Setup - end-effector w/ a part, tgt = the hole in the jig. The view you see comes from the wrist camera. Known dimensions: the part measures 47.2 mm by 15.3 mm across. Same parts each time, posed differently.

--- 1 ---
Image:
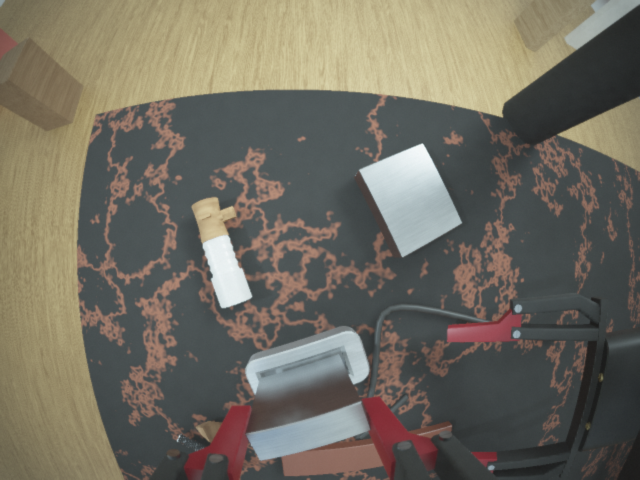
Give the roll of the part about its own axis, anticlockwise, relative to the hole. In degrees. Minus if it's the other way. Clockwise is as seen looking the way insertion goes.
0
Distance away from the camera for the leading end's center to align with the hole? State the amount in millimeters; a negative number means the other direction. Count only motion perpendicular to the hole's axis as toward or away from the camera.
0
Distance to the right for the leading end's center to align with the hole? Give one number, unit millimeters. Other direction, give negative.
1
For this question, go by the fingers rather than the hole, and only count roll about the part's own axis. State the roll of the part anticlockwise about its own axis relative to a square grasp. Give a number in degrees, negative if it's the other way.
15
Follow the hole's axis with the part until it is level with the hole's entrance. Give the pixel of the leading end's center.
(303, 376)

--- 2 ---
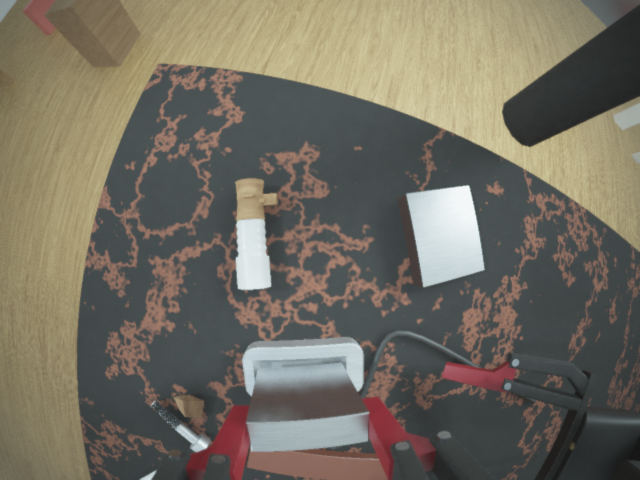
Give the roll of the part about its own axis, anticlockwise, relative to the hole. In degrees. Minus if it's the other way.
0
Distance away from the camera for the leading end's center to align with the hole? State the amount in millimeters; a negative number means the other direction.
0
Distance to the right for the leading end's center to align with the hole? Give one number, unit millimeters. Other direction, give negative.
0
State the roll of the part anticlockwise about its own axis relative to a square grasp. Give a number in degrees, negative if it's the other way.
0
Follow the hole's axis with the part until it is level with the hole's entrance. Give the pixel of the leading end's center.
(300, 376)

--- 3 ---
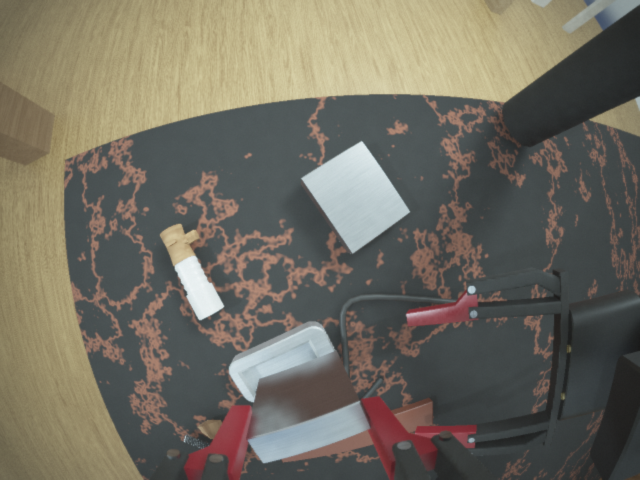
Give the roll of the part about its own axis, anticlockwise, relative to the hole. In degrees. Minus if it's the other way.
-5
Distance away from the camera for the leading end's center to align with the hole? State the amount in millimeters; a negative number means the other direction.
7
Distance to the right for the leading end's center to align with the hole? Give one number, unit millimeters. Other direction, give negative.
-13
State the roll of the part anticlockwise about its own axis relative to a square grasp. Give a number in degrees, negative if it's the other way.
19
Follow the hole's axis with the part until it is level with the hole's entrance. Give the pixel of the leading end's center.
(301, 361)

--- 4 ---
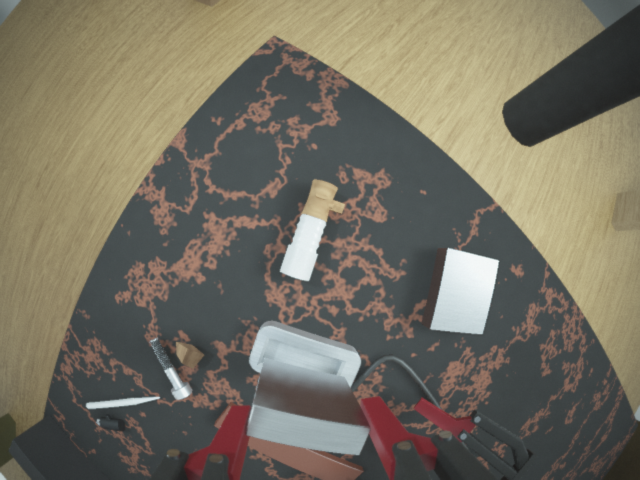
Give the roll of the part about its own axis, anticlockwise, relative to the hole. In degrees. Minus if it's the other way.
3
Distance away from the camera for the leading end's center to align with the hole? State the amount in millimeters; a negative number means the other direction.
0
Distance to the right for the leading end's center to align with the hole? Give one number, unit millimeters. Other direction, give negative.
0
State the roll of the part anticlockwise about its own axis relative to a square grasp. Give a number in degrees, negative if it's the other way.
-20
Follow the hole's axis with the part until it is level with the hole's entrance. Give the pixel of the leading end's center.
(301, 364)

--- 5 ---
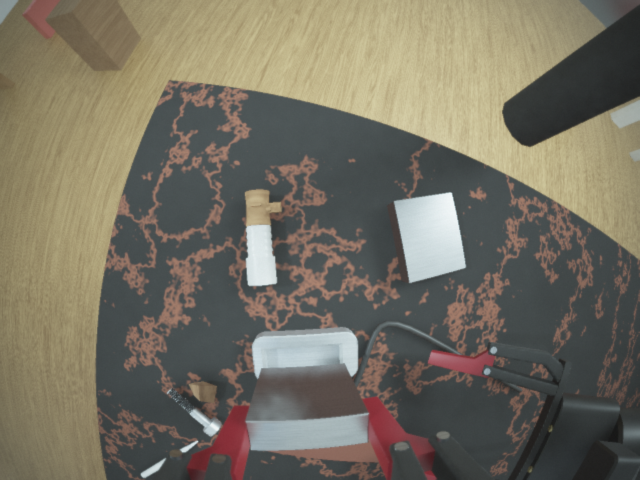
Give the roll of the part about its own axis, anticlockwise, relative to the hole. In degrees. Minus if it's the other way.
0
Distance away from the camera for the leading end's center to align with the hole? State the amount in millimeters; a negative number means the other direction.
0
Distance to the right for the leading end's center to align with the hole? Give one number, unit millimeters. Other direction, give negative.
0
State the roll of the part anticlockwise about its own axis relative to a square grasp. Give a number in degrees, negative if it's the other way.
0
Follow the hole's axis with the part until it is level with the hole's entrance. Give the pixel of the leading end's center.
(302, 361)

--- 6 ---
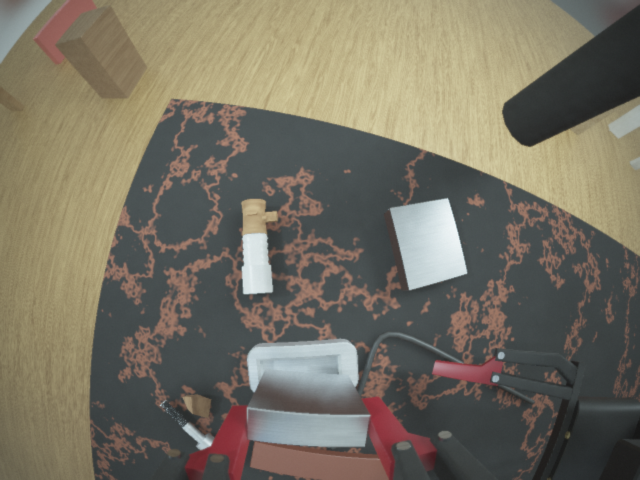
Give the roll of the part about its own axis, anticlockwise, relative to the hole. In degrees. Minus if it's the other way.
-9
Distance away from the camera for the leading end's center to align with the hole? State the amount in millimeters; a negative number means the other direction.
-2
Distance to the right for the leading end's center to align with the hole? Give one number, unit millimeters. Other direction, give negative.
-4
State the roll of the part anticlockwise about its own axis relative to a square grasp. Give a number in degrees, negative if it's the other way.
-8
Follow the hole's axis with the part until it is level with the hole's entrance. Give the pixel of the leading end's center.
(305, 375)

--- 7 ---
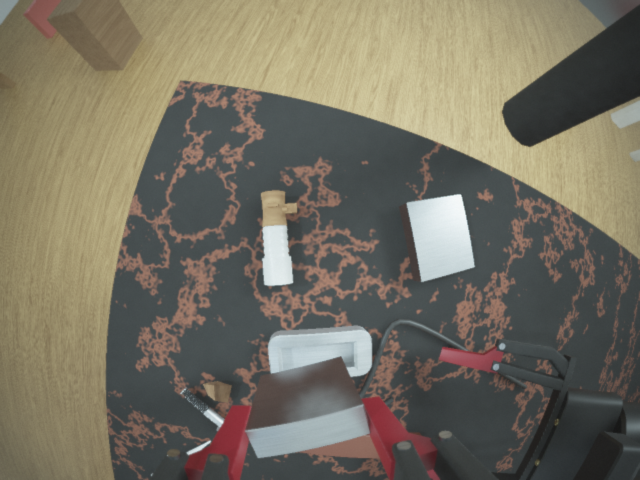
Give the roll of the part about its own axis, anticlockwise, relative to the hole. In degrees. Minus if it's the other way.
12
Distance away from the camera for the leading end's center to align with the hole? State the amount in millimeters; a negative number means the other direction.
1
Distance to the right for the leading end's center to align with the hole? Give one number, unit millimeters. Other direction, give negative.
10
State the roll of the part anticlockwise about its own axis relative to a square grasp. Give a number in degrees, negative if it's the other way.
12
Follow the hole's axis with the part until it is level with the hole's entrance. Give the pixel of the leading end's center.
(302, 359)

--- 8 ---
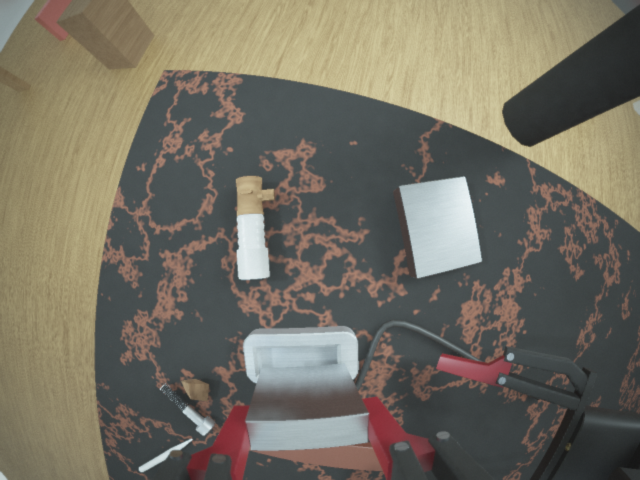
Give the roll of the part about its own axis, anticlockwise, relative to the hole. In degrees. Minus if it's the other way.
0
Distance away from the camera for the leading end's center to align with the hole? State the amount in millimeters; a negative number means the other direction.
-4
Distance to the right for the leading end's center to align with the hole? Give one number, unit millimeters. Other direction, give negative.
-5
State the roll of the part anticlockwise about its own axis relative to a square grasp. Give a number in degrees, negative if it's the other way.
0
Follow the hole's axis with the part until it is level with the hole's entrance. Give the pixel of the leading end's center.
(305, 369)
